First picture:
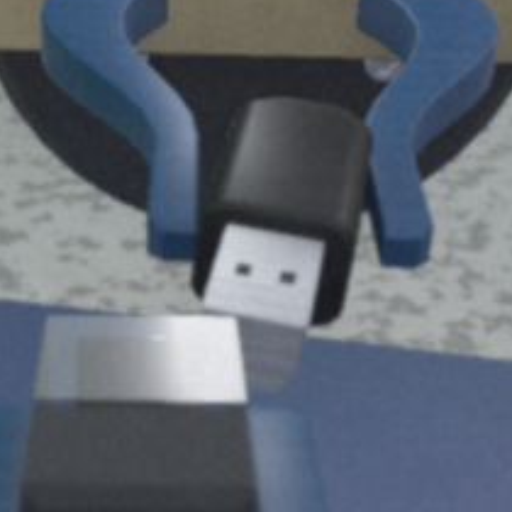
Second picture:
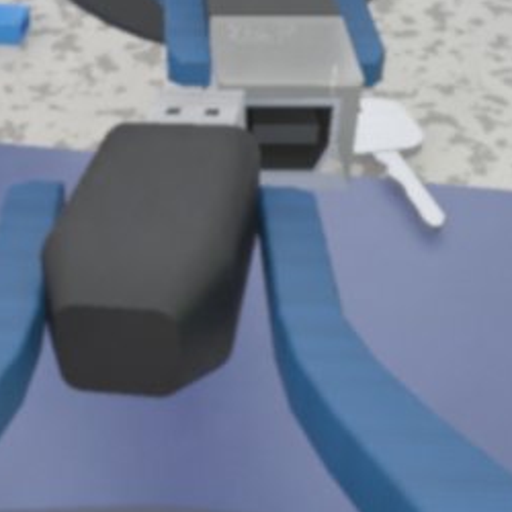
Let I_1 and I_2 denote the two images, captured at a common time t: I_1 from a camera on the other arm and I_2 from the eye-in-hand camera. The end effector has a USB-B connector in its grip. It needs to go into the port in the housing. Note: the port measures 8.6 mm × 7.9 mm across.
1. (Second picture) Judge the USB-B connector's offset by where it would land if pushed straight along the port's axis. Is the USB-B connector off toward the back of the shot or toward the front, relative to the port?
Toward the front
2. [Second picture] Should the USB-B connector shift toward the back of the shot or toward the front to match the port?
Toward the back
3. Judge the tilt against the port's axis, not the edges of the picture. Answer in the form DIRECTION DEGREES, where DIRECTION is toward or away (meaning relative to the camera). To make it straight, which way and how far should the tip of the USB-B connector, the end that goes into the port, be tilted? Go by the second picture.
toward 12
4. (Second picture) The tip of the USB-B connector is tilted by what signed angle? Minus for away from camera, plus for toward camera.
-12°
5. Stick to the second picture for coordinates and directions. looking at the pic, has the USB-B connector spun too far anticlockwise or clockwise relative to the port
anticlockwise
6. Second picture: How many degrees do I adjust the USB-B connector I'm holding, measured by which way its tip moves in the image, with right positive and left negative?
-10°
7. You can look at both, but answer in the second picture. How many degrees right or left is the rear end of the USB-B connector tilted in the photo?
10° left.
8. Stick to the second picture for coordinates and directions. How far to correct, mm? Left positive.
-7.6 mm
